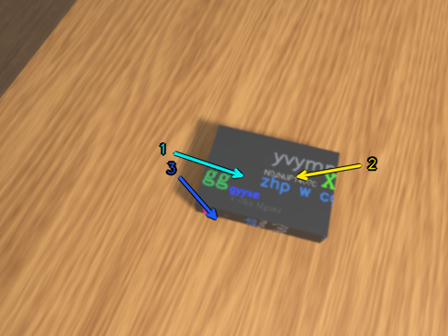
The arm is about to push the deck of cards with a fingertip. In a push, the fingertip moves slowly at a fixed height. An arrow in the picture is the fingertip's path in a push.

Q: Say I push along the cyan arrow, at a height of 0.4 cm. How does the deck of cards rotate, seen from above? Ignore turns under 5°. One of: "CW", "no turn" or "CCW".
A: no turn
